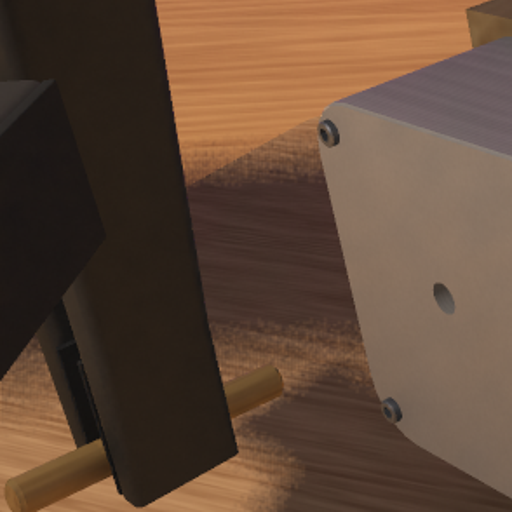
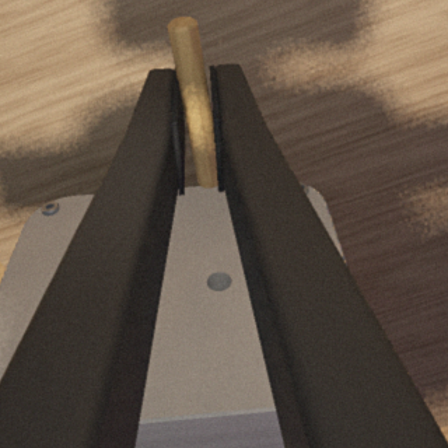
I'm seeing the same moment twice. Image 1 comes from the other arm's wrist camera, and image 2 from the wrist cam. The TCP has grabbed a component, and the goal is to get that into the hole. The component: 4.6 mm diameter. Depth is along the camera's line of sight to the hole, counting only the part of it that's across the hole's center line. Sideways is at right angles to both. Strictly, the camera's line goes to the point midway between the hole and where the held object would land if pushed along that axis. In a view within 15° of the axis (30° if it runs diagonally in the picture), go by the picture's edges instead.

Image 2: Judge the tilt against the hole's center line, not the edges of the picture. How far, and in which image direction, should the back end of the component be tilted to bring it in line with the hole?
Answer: 4° to the right
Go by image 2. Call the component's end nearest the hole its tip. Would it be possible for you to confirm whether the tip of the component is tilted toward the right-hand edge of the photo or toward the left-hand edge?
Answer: It is tilted toward the right-hand edge.
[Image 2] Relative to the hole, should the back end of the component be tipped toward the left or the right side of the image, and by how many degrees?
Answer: Toward the right side, 4 degrees
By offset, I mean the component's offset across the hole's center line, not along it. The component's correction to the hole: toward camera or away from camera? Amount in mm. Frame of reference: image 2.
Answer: Away from camera, 1 mm.
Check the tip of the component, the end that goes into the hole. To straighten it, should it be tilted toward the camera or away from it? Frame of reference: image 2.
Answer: Toward the camera
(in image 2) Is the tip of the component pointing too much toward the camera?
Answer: No
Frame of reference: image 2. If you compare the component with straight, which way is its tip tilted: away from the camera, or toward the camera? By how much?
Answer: Away from the camera, 6 degrees
